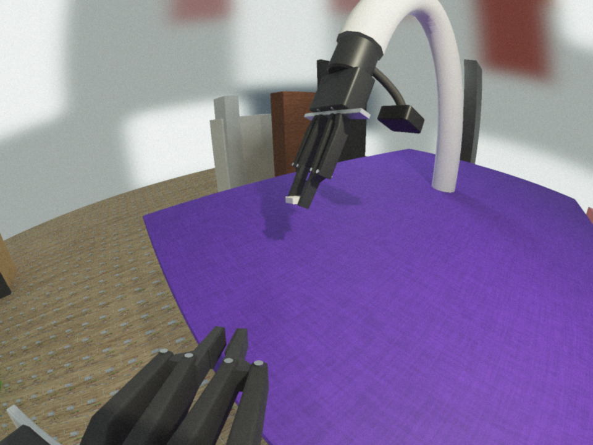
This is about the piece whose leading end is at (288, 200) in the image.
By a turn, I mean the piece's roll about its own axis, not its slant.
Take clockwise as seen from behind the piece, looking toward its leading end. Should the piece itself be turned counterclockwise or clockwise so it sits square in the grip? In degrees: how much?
11 degrees counterclockwise
